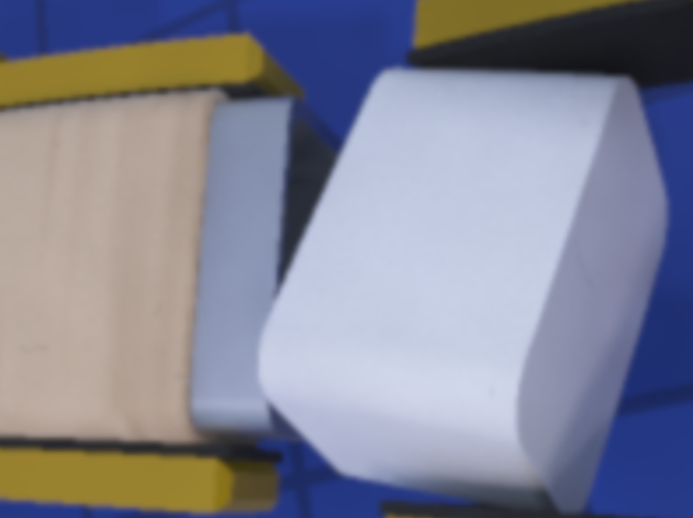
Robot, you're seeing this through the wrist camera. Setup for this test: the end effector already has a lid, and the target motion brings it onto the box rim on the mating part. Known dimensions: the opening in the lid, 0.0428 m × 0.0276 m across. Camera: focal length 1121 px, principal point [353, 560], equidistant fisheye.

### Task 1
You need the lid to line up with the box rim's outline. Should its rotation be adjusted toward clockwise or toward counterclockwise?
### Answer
It should be adjusted toward counterclockwise.
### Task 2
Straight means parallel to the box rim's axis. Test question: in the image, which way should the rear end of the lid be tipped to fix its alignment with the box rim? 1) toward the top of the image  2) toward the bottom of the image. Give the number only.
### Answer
1
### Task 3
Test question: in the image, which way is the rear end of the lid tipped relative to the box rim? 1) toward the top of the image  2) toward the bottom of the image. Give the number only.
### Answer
2
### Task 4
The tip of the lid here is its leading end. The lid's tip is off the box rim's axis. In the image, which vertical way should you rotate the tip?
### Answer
Down
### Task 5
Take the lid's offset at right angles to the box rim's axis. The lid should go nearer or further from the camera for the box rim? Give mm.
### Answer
Further, 2.2 mm.
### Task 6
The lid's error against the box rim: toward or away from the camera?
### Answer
Toward
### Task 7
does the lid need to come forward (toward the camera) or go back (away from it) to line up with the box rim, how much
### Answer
back, 2.2 mm
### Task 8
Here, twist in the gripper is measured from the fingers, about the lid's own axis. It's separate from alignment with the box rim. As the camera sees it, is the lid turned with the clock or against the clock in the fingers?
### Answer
with
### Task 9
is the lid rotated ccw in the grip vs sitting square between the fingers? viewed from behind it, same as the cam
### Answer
no
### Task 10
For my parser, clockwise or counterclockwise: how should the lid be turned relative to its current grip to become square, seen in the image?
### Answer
counterclockwise
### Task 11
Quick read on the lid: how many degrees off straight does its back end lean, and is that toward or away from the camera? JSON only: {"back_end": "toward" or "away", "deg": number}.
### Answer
{"back_end": "toward", "deg": 14}
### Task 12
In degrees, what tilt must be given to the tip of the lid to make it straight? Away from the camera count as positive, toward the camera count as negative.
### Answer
-14°
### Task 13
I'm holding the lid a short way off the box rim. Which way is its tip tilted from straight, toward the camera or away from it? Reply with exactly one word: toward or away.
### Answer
away
